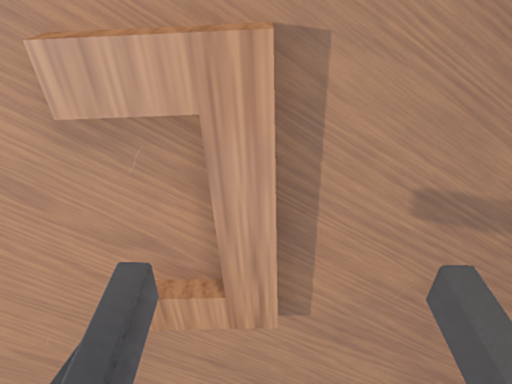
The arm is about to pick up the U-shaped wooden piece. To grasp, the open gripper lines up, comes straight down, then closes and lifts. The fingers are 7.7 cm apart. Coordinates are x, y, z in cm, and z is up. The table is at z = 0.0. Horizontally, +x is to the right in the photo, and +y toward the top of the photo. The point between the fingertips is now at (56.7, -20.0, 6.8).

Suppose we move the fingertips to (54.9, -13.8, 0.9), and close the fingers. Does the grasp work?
No.

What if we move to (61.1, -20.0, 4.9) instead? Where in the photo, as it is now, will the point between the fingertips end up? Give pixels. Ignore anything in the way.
(421, 236)

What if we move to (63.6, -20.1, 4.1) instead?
(487, 225)

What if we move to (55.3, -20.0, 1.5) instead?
(247, 180)

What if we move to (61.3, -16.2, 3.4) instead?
(446, 108)

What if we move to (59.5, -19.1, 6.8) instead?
(399, 259)

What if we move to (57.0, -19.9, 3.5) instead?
(294, 208)

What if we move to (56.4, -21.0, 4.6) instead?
(276, 252)
